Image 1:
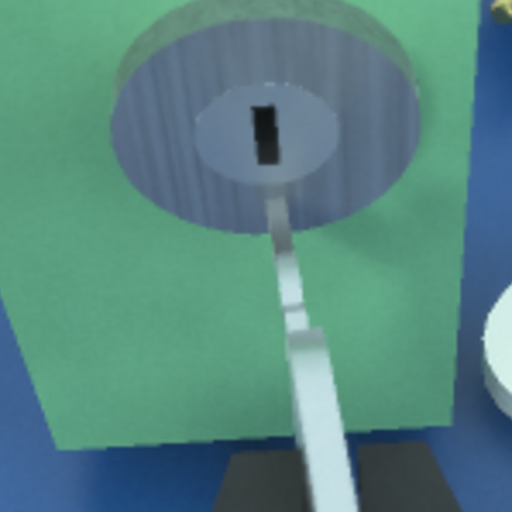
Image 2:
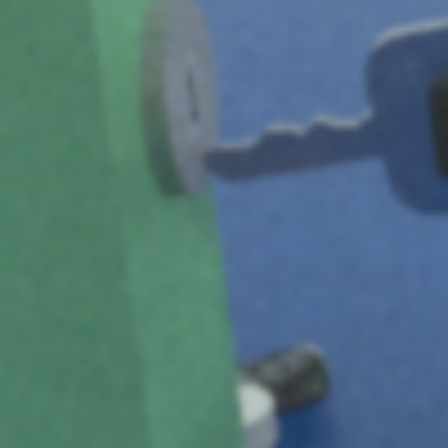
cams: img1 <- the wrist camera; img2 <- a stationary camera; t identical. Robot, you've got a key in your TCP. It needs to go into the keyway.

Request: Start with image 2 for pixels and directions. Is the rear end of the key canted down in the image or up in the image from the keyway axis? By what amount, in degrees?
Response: 7° up
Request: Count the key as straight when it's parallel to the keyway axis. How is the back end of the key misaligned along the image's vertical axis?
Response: Tilted up
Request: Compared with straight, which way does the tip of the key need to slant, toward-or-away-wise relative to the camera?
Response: Away from the camera
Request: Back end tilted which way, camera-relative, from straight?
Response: Away from the camera.
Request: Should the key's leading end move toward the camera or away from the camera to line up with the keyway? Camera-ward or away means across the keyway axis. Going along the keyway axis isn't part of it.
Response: Toward
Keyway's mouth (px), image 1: (266,135)
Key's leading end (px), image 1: (275,207)
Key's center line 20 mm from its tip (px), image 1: (301,356)
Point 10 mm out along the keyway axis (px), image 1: (269,216)
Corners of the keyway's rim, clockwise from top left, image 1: (251,106), (275,104), (280,163), (257,165)
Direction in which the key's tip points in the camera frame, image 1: [-0.12, -0.75, 0.65]
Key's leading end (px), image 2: (203,159)
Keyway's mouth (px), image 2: (191,94)
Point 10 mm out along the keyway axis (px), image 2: (260,91)
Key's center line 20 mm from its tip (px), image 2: (339,136)
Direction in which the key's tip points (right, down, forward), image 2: [-0.92, 0.18, 0.35]
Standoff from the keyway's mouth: 0 mm
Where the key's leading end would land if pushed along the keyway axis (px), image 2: (200,159)
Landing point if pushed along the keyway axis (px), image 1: (275,204)
